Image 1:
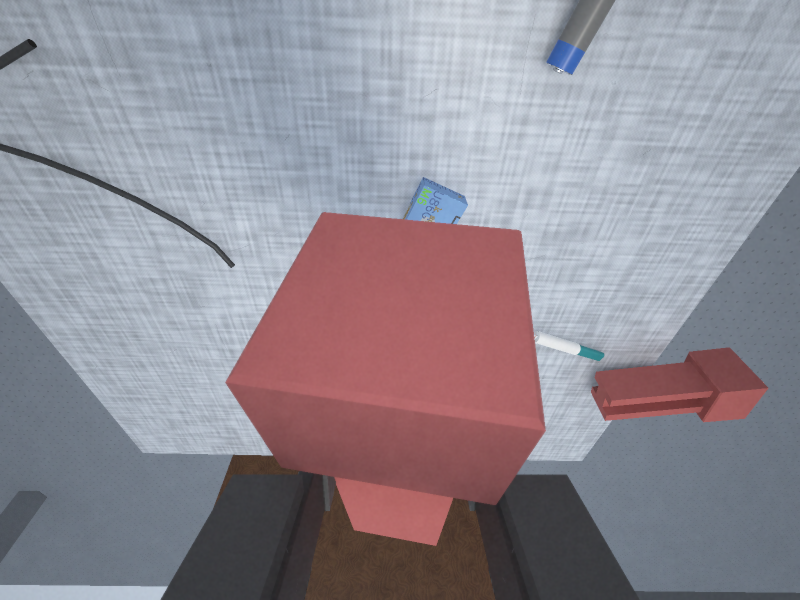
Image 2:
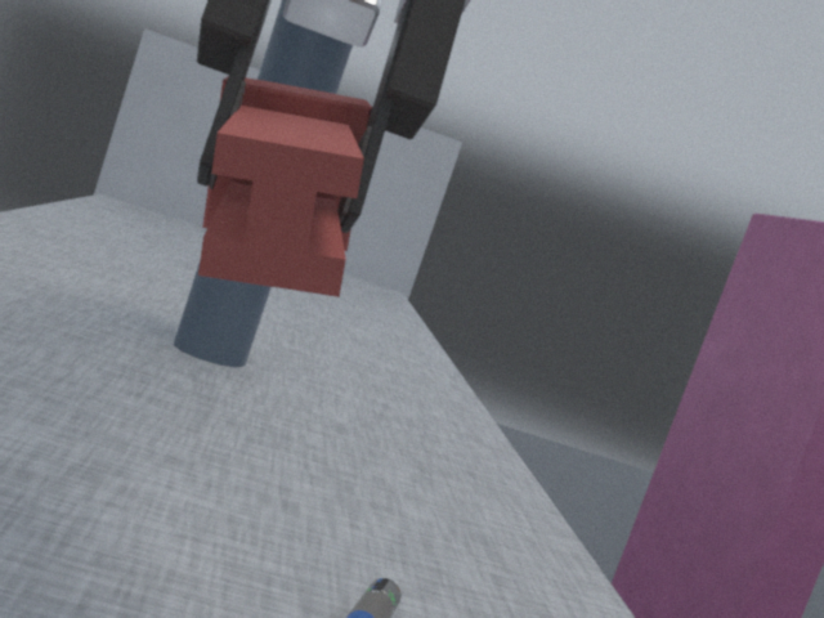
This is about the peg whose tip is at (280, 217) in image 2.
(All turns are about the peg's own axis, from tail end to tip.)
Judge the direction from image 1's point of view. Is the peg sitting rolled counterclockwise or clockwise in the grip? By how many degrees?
Clockwise, 9 degrees
